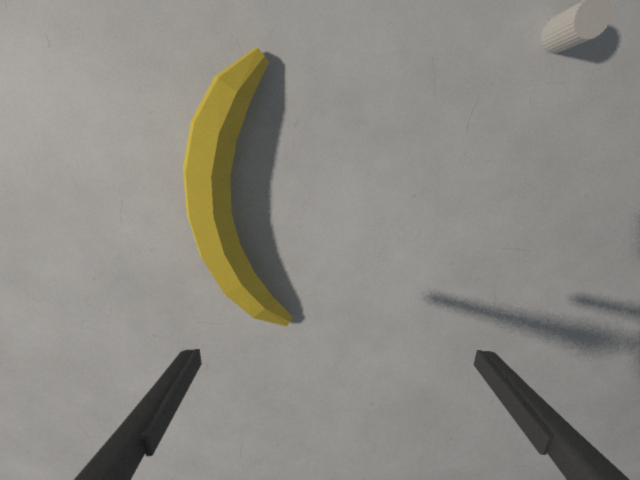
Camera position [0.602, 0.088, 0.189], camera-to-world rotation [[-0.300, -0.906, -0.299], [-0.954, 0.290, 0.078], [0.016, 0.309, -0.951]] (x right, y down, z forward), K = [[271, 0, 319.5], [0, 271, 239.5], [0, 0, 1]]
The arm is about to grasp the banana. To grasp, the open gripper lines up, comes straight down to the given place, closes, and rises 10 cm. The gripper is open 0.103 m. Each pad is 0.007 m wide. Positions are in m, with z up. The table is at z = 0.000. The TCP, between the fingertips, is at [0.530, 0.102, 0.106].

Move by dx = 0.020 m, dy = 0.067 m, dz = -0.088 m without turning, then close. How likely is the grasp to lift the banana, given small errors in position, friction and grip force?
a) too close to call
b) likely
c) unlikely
c

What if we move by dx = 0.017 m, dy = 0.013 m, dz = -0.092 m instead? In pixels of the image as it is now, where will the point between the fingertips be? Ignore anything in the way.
[302, 245]
